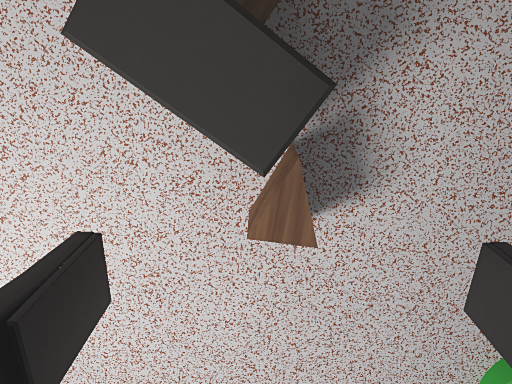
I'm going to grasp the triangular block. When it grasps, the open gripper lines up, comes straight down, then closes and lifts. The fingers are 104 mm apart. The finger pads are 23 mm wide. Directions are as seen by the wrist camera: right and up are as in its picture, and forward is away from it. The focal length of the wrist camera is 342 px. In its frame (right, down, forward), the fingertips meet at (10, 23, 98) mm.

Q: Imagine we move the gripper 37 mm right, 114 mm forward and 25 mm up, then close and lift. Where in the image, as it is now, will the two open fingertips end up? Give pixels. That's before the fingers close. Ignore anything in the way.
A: (247, 187) and (415, 191)

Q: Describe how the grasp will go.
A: It's held firmly, and lifts cleanly.

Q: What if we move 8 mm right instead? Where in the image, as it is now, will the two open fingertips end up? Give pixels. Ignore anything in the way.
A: (135, 267) and (499, 277)

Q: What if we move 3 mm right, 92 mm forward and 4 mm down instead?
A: (184, 239) and (372, 243)
